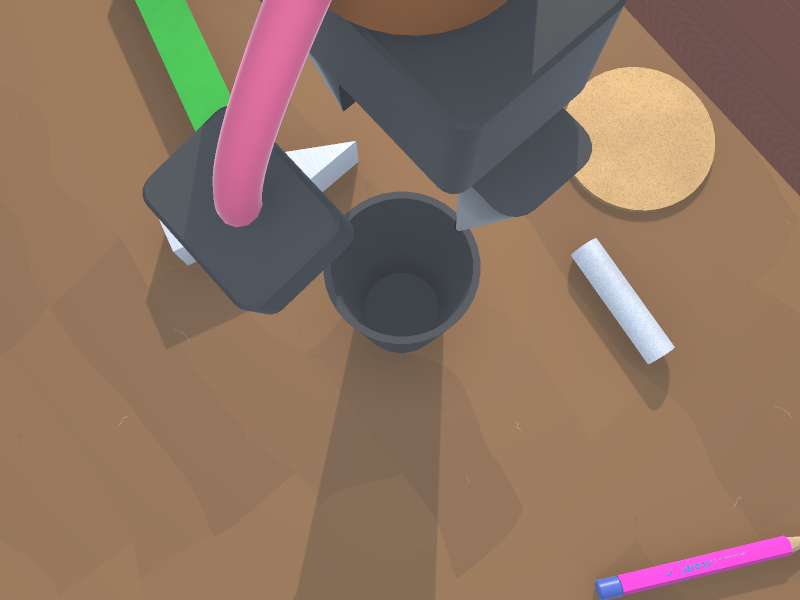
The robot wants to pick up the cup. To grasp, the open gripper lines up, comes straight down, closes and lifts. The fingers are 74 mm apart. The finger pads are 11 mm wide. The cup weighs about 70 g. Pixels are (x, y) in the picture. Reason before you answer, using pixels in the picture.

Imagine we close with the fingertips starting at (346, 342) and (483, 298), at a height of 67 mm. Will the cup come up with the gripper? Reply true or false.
Way in: clear.
The fingers overlap it by 39 mm from their tips.
Width at the pads: 66 mm
Once gripped, the pads press on it about 20° from head-on.
Weight: about 70 g
Center of mass: (401, 291), 20 mm horizontally from the middle of where it's gripped
The pads can hold that.
Answer: true
